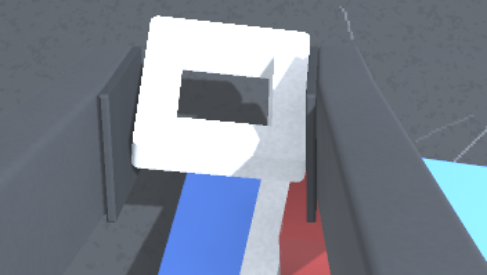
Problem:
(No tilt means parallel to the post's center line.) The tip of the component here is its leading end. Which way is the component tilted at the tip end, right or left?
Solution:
Left
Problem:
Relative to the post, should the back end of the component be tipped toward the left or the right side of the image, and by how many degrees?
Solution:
Toward the left side, 9 degrees
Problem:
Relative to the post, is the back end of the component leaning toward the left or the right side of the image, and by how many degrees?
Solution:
Toward the right side, 9 degrees
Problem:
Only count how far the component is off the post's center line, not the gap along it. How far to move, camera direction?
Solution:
14.8 mm toward the camera.
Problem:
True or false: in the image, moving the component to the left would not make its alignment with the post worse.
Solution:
False
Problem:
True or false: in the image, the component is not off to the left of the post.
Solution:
False
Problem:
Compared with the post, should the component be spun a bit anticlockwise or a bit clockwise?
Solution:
clockwise
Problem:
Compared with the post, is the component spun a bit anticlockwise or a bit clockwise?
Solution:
anticlockwise
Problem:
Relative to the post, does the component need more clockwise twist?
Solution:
Yes.
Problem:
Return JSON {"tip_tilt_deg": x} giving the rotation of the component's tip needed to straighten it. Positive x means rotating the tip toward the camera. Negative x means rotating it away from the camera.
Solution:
{"tip_tilt_deg": -2}
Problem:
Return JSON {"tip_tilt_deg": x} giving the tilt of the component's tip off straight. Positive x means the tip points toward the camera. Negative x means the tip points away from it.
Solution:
{"tip_tilt_deg": 2}
